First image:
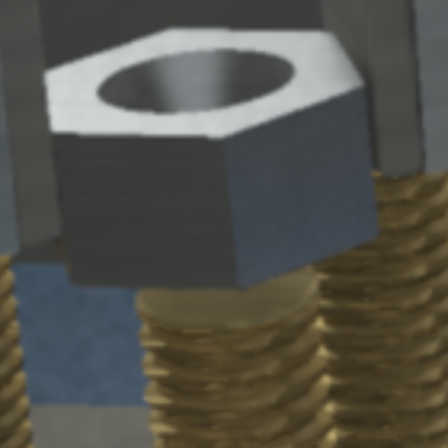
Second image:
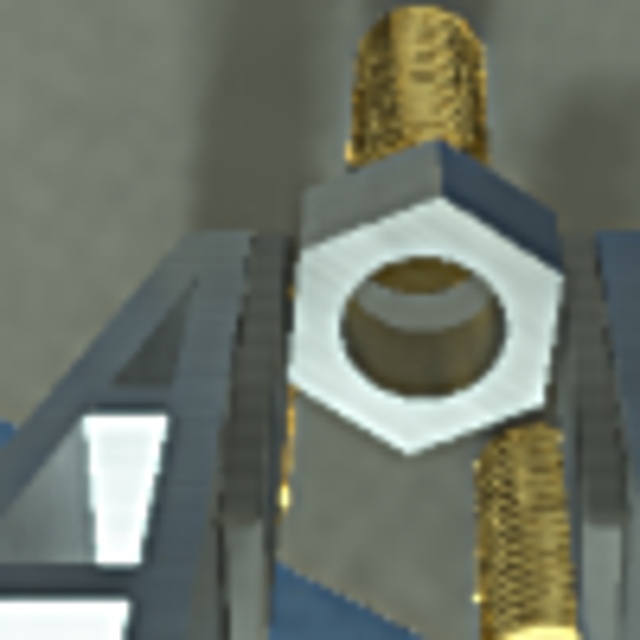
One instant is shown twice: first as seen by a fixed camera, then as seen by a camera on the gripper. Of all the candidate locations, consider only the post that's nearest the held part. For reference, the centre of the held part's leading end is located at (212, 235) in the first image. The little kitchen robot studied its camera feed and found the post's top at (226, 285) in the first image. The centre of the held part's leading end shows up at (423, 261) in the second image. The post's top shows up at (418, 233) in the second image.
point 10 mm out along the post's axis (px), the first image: (207, 104)
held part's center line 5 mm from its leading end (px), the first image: (203, 144)
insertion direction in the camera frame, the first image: [0.08, 0.96, 0.25]
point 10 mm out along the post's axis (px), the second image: (418, 311)
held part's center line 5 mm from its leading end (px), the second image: (423, 300)
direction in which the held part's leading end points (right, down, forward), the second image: [0.00, -0.53, 0.85]
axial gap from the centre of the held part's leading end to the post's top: 2.7 mm
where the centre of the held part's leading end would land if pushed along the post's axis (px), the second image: (423, 241)
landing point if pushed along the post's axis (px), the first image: (218, 283)
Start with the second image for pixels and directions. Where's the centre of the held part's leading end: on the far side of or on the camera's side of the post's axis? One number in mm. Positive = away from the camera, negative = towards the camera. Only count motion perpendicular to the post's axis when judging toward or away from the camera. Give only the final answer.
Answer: +0.6
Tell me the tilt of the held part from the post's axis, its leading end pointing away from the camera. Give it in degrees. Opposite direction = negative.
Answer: 0
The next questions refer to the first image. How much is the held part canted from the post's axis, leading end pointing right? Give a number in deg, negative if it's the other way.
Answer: 0
